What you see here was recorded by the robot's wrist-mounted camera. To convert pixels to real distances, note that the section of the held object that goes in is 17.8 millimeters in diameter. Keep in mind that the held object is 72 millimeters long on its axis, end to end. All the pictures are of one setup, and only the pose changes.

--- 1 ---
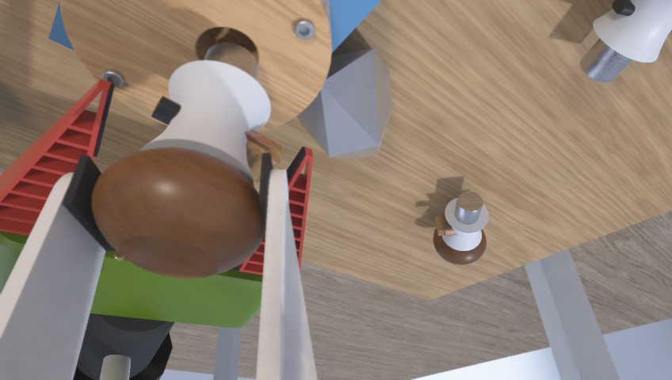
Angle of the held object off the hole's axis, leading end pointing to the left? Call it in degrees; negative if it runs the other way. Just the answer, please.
-6.2
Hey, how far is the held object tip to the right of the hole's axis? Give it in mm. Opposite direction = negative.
2.1
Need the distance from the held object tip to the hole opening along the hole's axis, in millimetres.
2.8 mm

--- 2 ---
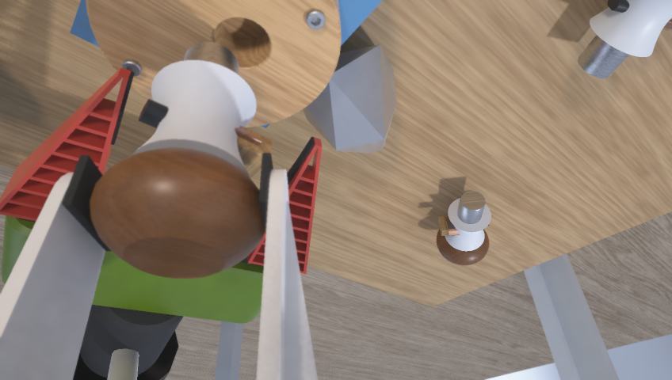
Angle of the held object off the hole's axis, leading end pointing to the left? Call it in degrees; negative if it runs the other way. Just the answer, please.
0.6
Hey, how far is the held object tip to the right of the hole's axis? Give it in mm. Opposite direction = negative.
-8.5
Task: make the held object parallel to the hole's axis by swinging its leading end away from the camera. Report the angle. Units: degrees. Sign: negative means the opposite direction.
2.0
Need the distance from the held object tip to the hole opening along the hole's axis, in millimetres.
11.1 mm

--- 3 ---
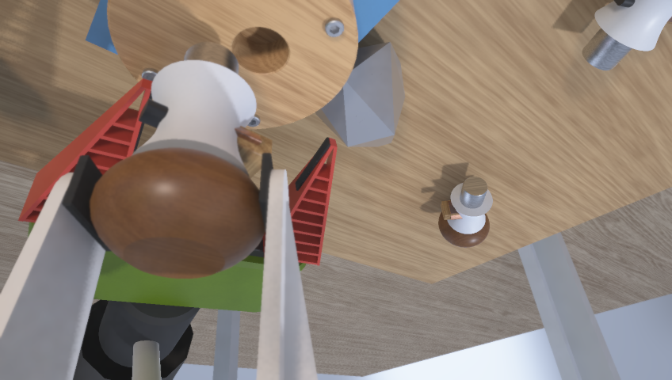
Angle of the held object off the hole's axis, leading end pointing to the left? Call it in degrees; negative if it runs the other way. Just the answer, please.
-2.1
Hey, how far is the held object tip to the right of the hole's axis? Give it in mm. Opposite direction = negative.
-15.9
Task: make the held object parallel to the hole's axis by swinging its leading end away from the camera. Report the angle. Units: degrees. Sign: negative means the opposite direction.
-0.9
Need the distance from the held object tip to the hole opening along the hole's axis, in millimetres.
9.8 mm
